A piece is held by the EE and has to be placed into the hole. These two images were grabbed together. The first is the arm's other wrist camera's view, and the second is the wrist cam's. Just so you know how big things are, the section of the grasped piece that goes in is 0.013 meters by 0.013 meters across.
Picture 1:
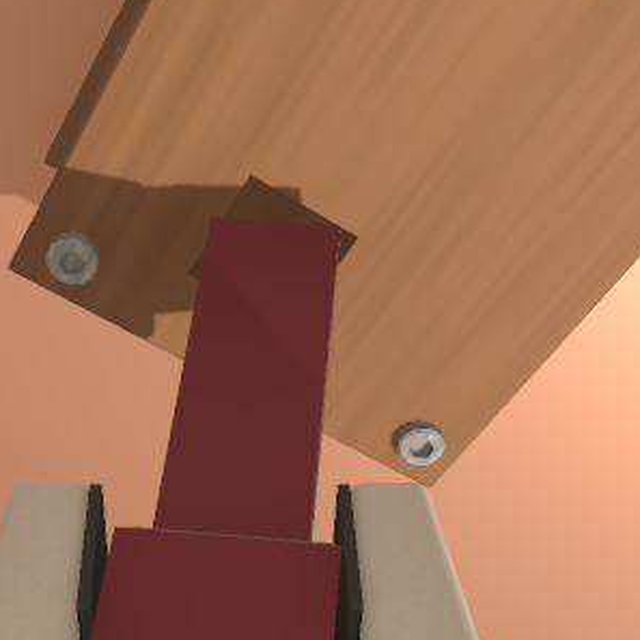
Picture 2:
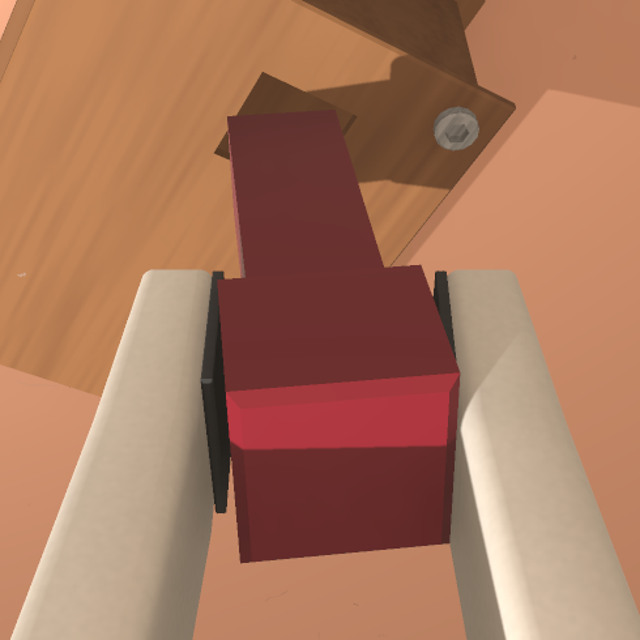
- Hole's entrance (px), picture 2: (284, 135)
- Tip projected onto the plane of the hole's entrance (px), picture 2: (282, 140)
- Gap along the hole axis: 4.6 mm
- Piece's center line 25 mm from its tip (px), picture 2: (303, 262)
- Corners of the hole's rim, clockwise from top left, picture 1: (250, 174), (358, 237), (291, 330), (187, 274)
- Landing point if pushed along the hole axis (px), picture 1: (275, 249)

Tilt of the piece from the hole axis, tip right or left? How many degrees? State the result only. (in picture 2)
4° left

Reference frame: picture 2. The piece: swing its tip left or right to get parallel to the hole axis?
Right
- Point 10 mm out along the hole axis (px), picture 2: (287, 183)
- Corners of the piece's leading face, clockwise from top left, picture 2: (226, 115), (334, 108), (336, 205), (233, 212)
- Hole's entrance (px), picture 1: (271, 255)
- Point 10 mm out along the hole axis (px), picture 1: (269, 304)

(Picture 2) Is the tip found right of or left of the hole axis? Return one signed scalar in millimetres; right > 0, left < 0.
-0.4

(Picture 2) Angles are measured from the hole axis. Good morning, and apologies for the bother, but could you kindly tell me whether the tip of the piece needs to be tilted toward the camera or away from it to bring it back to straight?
Toward

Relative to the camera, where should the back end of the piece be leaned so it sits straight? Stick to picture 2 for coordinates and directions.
Away from the camera
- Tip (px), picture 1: (274, 270)

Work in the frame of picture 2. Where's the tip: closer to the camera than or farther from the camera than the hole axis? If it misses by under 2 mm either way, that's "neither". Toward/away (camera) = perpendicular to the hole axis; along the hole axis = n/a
neither
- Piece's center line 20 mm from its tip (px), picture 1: (255, 410)
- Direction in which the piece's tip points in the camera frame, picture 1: [0.12, -0.81, 0.57]
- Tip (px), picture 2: (283, 161)

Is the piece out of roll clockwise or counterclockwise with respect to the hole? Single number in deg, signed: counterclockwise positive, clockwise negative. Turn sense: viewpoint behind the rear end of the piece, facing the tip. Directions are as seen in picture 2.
+30

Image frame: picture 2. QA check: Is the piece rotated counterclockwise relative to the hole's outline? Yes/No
Yes

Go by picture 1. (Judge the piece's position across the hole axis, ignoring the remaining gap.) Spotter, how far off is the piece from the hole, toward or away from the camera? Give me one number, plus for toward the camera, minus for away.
+0.8 mm
